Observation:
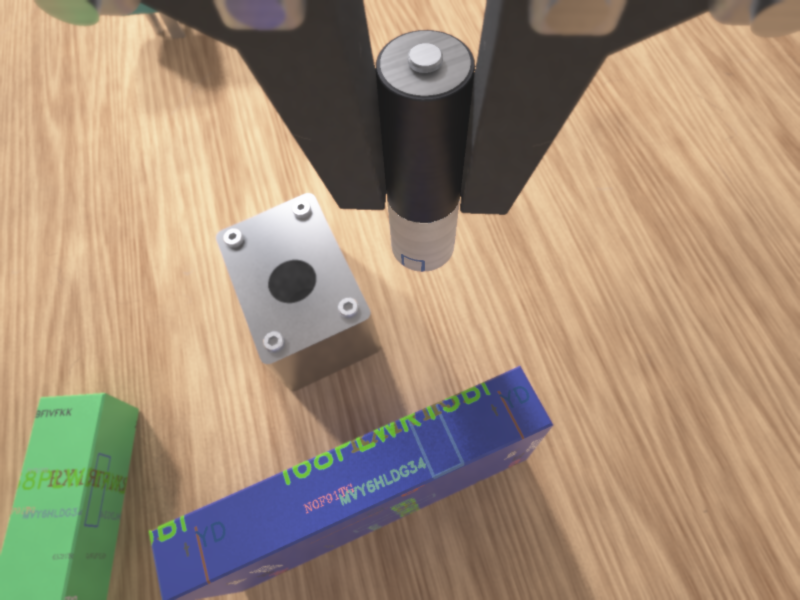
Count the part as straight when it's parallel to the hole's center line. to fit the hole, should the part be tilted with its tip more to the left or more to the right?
right

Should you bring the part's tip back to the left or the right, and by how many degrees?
The right, 3°

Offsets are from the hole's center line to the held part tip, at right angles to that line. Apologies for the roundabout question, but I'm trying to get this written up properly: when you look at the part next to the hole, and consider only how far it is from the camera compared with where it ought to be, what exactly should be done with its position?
Move it farther from the camera

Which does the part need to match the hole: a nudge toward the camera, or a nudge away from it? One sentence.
It needs a nudge away from the camera.

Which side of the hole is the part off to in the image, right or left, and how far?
Right, 35 mm
